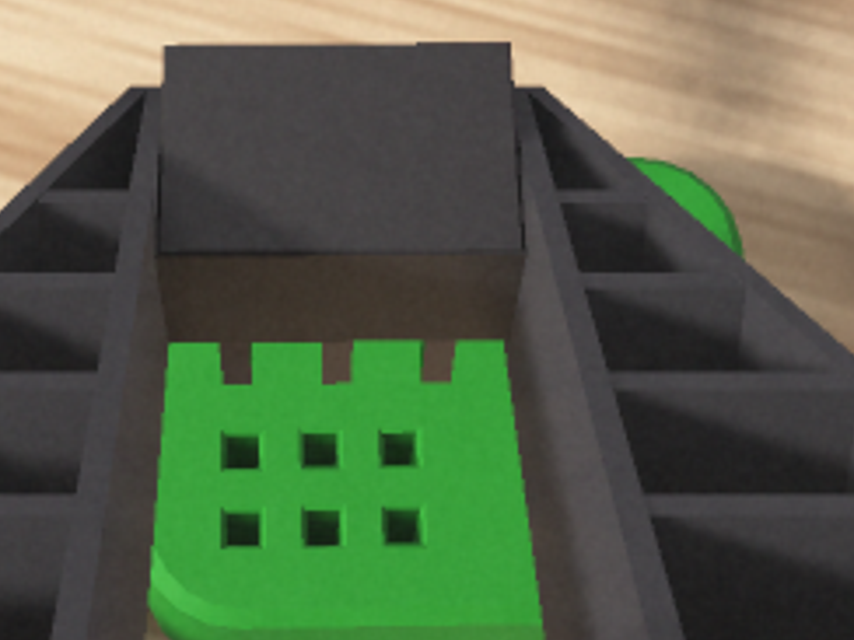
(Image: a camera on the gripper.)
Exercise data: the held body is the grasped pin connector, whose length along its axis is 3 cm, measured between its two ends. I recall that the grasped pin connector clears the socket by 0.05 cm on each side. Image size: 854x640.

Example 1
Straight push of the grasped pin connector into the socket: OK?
Yes. It's lined up and straight, so guide it straight in.
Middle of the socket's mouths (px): [322, 487]
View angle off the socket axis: 19°
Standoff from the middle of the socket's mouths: 4.14 cm
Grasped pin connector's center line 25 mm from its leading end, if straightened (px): [347, 184]
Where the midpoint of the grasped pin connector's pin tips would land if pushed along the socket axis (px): [322, 489]
